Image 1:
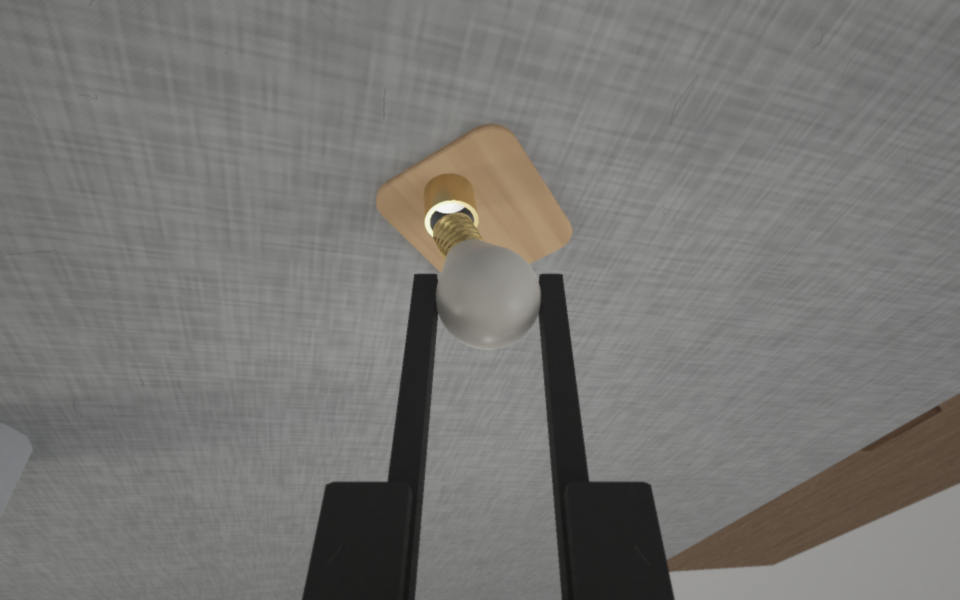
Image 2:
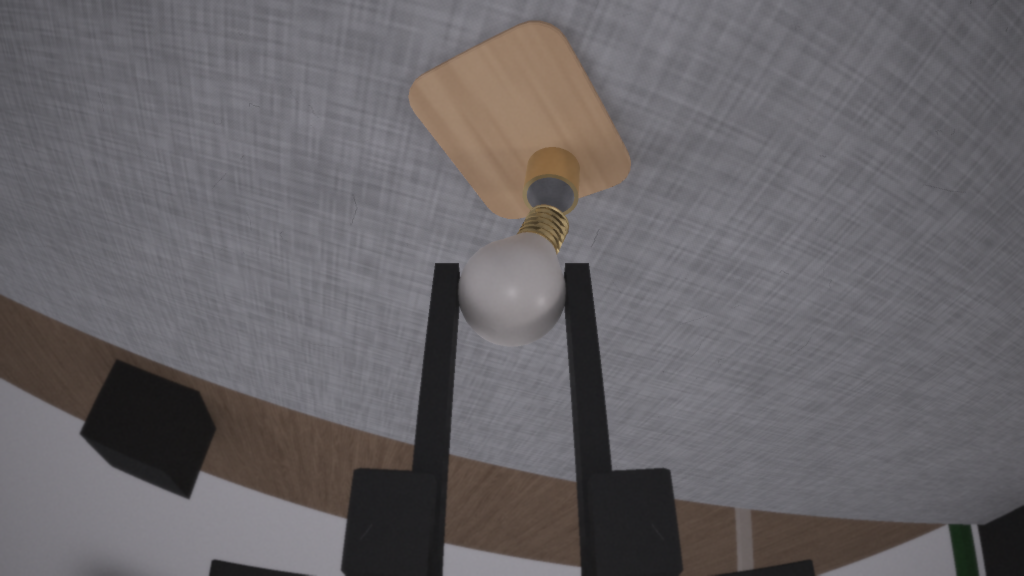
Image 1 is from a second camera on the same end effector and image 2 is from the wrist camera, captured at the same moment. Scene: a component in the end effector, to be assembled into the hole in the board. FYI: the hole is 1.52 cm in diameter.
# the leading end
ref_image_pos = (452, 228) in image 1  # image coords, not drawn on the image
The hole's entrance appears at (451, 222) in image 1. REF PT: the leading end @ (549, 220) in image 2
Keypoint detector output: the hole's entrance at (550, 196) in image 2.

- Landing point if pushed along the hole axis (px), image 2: (550, 205)
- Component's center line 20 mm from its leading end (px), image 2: (526, 264)
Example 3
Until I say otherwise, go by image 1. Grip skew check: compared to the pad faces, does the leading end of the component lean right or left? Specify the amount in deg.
21.6° left
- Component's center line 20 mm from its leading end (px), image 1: (474, 270)
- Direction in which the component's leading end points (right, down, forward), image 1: [-0.37, -0.70, 0.61]
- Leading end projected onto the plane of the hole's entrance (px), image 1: (450, 213)
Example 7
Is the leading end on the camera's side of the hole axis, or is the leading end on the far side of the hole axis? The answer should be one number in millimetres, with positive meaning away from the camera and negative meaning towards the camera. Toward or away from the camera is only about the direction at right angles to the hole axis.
-3.7
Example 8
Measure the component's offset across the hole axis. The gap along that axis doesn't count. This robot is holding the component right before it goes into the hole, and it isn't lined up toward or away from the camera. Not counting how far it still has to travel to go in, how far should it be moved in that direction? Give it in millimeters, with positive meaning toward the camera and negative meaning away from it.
-3.7 mm
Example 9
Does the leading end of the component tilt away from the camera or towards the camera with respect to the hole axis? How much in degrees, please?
0.5° towards
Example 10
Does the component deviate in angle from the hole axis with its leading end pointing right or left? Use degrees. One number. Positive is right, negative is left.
-14.6
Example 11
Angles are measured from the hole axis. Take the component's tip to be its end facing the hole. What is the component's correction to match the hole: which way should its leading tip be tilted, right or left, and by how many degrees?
Right, 14.6 degrees
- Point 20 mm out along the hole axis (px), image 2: (545, 239)
